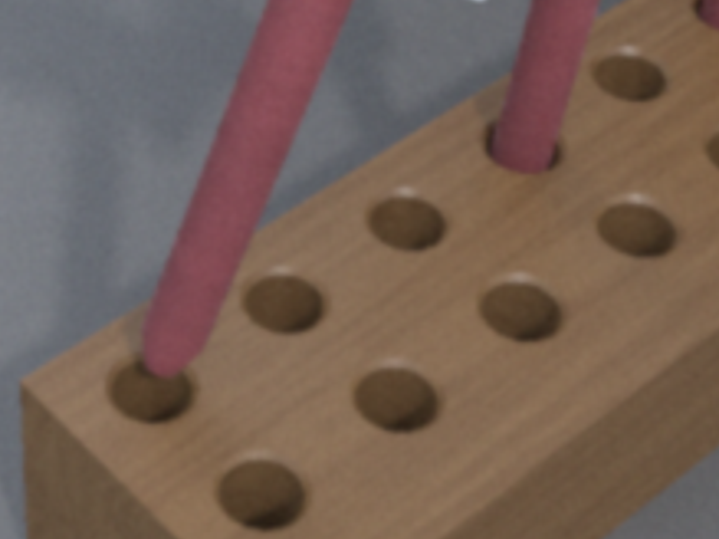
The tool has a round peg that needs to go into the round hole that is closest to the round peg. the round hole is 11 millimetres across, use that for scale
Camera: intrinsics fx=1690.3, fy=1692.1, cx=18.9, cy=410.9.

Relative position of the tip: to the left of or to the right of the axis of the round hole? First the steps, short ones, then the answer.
Tip at (162, 363), round hole at (152, 386)
Gap along the axis ≈ 3.5 mm
Pushed straight in, it lands at (161, 379)
Its miss has a component of 8.3 px right
Scale that way ≈ 7.47 px/mm
Offset = 8.3 / 7.47 = 1.1 mm
Answer: right

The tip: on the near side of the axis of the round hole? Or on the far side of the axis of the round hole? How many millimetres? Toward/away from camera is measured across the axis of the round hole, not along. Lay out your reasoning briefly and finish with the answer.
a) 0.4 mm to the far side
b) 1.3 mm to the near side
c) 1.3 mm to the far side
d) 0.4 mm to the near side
Tip at (162, 363), round hole at (152, 386)
Gap along the axis ≈ 3.5 mm
Pushed straight in, it lands at (161, 379)
Its miss has a component of 7.5 px to the far side
Scale that way ≈ 5.86 px/mm
Offset = 7.5 / 5.86 = 1.3 mm
Answer: c

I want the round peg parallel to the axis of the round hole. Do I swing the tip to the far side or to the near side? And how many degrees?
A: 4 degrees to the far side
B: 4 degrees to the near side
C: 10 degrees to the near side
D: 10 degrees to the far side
D
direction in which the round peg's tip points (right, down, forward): [-0.23, 0.69, 0.68]
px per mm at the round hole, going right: 7.5
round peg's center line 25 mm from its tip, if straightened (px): (170, 233)
